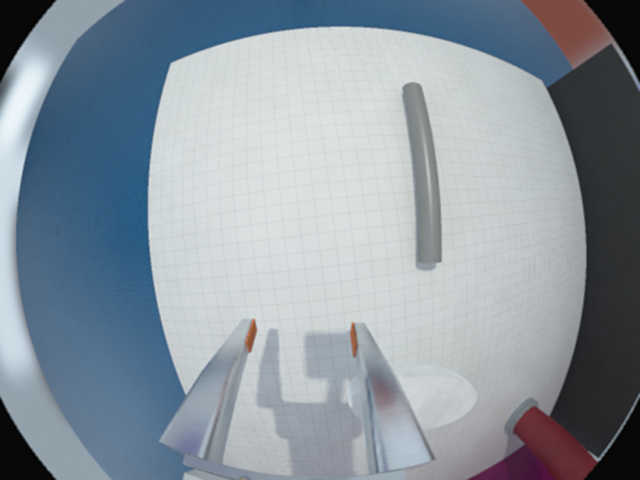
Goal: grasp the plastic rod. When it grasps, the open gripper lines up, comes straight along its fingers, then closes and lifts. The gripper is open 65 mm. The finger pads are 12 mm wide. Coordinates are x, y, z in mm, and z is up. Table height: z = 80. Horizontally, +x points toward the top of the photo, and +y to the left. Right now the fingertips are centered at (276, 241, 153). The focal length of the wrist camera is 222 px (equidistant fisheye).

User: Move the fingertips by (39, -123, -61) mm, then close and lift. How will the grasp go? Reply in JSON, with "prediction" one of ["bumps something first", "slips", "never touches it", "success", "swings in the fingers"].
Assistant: {"prediction": "success"}

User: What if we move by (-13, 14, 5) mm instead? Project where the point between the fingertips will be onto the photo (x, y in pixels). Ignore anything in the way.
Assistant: (282, 346)

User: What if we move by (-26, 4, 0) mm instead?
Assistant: (298, 359)

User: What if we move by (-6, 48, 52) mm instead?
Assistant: (204, 365)

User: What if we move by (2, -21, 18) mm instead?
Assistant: (336, 334)

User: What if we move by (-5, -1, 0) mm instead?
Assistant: (305, 333)

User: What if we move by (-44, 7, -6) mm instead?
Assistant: (296, 374)

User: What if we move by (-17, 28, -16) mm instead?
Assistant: (269, 338)
